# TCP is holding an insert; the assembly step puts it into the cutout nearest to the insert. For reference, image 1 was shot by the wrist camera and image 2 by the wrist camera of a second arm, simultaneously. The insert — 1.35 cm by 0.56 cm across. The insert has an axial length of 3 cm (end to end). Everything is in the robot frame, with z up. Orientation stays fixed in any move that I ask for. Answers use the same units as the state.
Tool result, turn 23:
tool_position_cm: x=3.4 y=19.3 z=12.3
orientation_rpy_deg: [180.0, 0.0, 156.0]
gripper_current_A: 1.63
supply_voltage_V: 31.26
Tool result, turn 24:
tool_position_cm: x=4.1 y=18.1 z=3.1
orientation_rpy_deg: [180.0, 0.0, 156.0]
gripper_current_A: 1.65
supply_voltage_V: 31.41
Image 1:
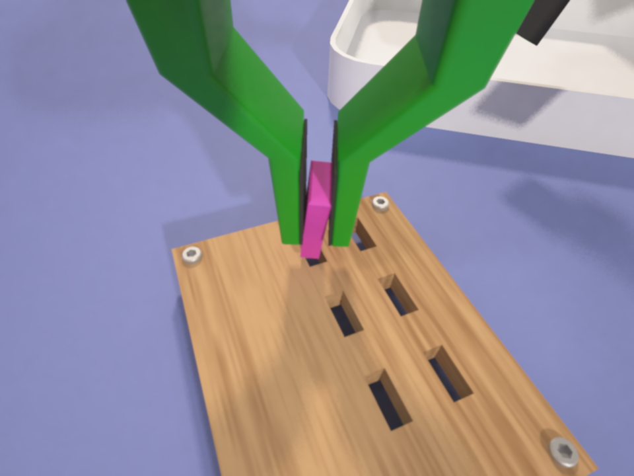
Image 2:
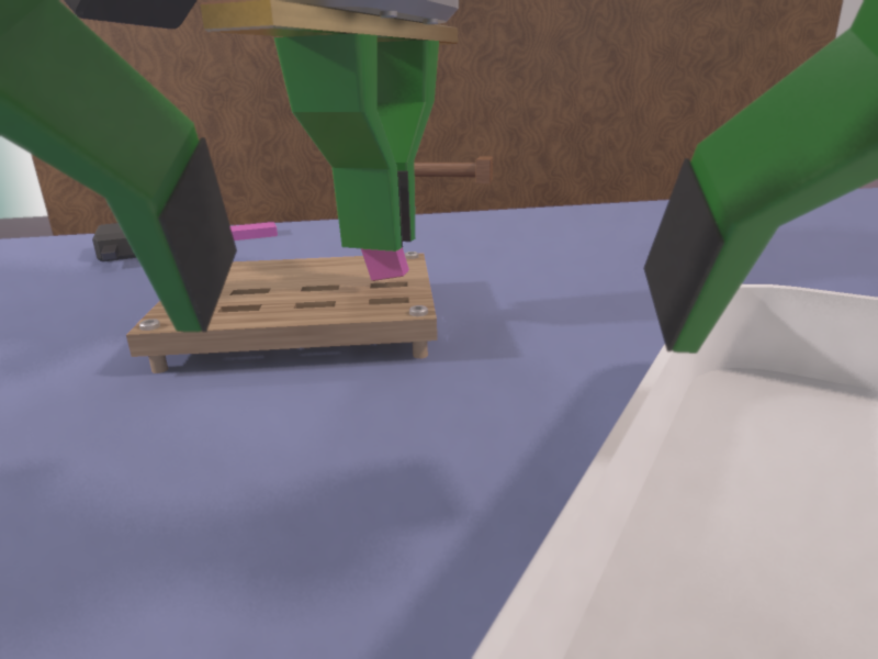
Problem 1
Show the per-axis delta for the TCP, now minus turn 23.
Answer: x=0.7 y=-1.2 z=-9.2
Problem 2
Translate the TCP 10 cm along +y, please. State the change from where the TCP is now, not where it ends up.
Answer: x=0.0 y=10.0 z=0.0
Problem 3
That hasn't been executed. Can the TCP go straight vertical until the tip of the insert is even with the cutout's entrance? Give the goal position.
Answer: x=4.1 y=18.1 z=2.8
